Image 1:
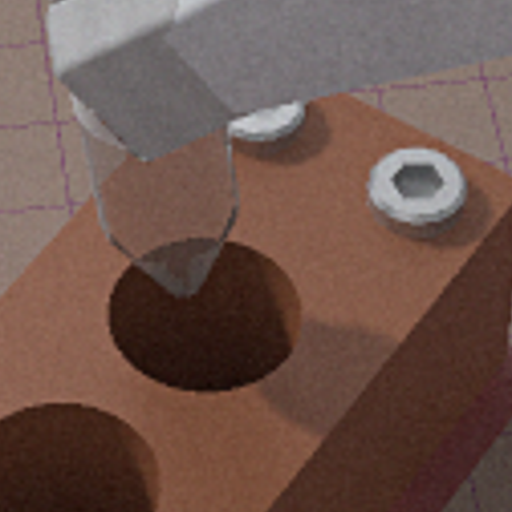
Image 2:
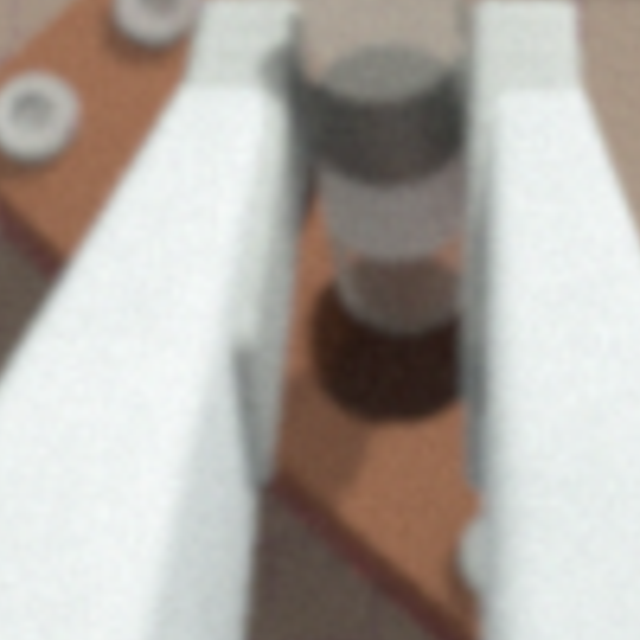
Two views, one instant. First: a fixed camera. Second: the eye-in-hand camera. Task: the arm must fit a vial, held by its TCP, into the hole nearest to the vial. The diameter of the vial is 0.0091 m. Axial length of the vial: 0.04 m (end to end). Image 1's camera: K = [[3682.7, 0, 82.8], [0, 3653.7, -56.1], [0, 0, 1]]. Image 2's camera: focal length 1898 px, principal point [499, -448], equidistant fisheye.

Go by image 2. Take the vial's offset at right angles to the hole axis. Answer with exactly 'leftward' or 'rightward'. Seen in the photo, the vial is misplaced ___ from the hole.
rightward
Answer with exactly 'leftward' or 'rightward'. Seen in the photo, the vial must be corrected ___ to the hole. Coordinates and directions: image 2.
leftward
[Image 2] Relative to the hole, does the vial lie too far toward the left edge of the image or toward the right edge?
It lies too far toward the right edge.
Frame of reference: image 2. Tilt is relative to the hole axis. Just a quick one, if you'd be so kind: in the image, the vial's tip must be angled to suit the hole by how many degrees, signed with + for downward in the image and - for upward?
-7°
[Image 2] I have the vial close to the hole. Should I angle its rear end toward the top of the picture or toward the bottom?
Bottom
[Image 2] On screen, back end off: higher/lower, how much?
Higher, 7°
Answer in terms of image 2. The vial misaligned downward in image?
No
